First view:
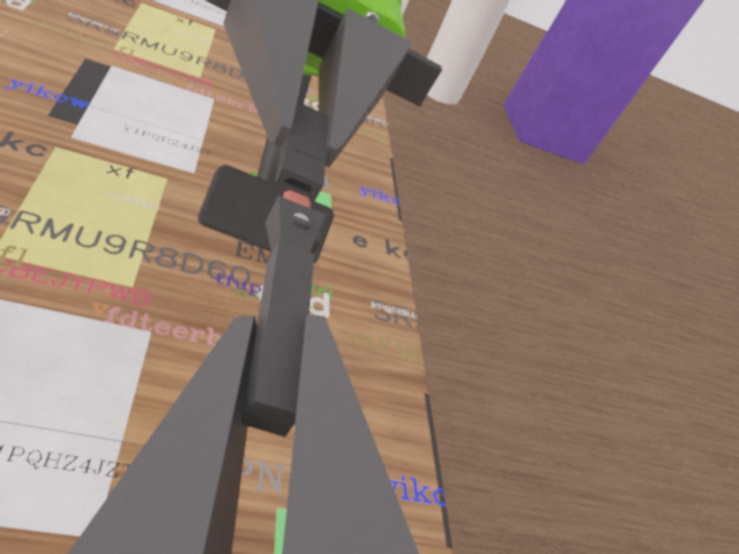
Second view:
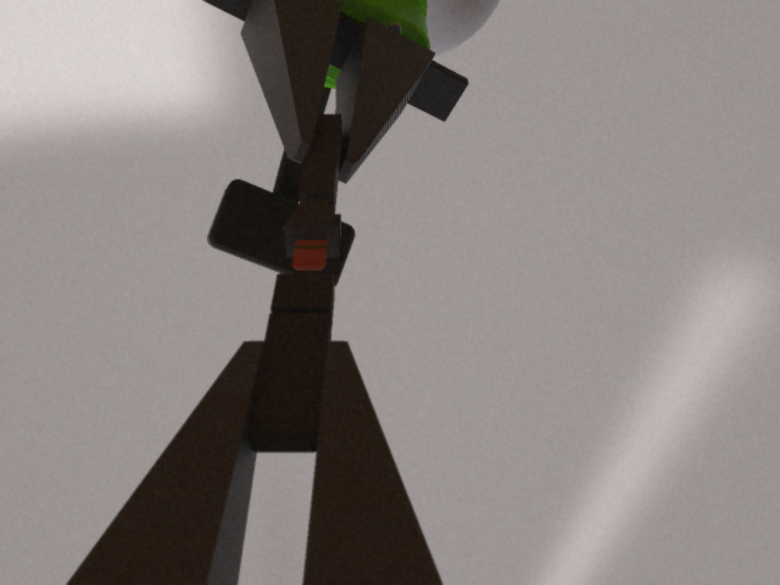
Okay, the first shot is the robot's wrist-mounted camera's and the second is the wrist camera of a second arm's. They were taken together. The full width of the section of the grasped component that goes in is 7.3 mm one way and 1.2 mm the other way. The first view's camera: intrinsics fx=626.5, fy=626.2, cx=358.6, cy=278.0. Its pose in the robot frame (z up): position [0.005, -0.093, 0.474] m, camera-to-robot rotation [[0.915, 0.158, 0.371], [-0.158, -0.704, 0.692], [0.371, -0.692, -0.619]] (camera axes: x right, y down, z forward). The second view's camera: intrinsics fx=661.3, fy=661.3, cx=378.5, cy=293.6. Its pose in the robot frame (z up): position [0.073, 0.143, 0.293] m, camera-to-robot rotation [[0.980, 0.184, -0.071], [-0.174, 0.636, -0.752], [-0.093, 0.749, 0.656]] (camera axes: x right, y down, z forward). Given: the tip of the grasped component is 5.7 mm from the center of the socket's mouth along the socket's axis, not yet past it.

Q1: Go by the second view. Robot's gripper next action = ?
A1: It's lined up and straight, so guide it straight in.
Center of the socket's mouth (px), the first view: (299, 184)
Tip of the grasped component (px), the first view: (298, 196)
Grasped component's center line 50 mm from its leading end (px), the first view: (280, 337)
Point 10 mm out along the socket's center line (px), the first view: (296, 206)
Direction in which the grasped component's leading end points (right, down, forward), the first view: [-0.01, -0.65, 0.76]
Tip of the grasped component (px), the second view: (308, 268)
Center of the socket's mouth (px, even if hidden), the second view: (306, 284)
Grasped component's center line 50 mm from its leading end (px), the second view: (323, 156)
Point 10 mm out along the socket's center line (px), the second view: (310, 255)
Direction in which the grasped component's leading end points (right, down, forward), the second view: [0.00, 0.64, -0.77]
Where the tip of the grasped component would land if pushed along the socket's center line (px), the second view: (306, 285)
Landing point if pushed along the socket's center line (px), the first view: (299, 184)
